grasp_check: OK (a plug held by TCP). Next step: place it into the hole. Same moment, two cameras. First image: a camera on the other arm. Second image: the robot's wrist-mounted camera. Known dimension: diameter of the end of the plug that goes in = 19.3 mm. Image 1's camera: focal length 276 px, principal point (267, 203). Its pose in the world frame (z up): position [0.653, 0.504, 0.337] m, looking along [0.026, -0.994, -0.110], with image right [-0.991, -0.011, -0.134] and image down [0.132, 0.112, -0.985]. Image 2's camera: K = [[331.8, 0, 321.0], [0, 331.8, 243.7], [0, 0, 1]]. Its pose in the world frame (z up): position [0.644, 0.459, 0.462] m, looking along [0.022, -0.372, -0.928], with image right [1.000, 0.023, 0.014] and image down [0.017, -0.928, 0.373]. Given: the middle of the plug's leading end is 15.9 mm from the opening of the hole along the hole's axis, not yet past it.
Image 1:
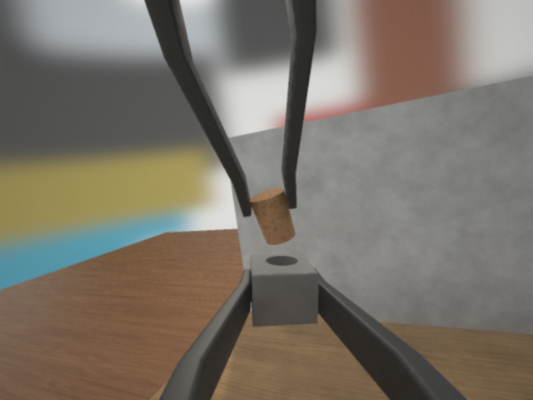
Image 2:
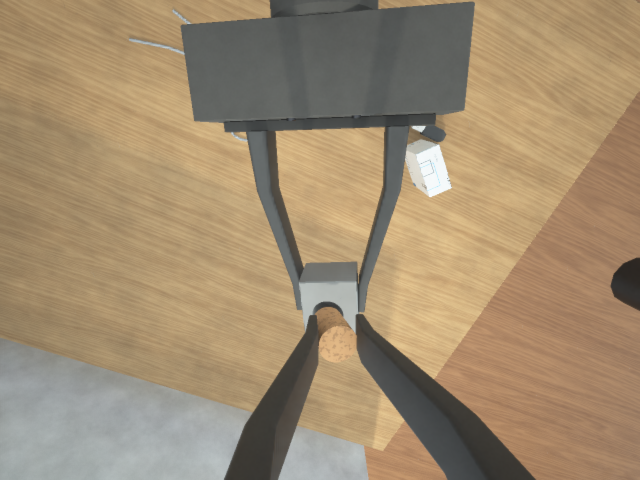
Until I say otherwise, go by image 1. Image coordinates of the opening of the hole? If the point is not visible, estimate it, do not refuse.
(281, 260)
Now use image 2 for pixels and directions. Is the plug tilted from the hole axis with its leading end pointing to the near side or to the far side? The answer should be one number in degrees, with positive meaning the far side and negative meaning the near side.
12
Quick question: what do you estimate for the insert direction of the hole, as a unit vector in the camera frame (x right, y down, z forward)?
[0.12, -0.37, 0.92]
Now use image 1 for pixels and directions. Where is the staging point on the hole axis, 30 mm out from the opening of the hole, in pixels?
(282, 212)
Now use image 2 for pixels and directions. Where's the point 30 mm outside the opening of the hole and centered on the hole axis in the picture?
(322, 345)
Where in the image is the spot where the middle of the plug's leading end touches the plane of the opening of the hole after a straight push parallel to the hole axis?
(329, 306)
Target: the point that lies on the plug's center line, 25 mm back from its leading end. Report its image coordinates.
(337, 342)
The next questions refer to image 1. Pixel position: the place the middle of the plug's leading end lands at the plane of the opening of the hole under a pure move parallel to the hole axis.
(280, 263)
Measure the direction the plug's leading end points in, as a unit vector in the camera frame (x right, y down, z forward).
[0.31, 0.91, 0.26]
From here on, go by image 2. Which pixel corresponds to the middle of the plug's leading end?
(327, 321)
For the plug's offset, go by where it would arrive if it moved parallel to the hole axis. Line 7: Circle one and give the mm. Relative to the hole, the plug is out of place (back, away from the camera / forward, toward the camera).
Forward, toward the camera, 6.6 mm
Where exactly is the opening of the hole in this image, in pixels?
(327, 314)
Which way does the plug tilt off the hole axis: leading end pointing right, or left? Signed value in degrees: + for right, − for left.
-16
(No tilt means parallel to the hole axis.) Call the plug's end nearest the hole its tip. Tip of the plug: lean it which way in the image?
Right
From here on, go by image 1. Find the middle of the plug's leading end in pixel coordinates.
(280, 237)
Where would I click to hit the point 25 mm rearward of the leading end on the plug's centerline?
(267, 198)
